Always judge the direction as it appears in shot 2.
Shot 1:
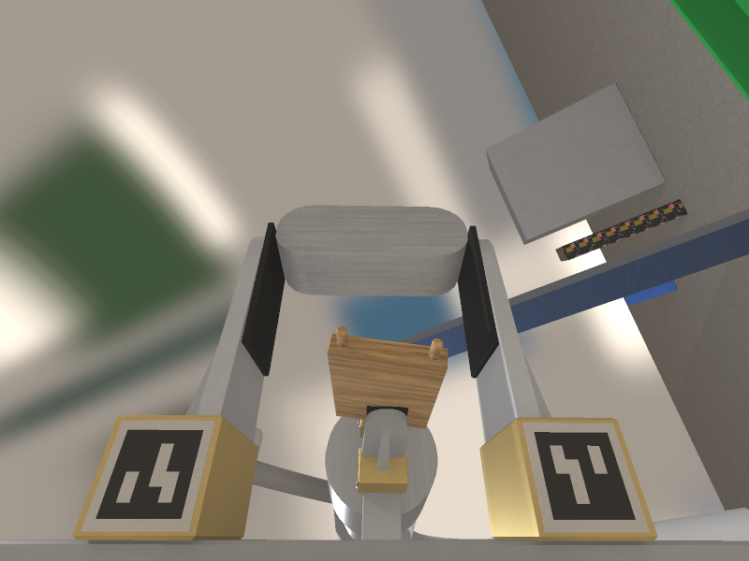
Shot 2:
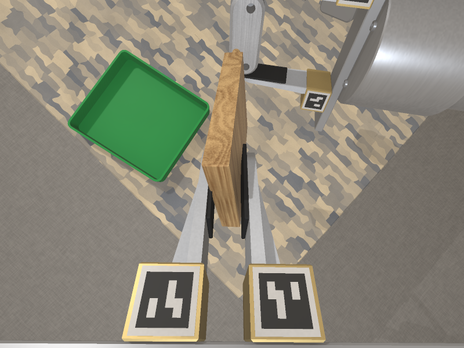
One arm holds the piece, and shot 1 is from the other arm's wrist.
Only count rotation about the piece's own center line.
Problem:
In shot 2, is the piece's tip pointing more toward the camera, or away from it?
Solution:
away
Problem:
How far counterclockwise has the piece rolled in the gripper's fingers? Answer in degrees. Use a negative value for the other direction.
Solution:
7
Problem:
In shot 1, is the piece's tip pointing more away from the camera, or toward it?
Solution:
toward
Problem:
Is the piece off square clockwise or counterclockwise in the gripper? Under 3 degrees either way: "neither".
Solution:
counterclockwise
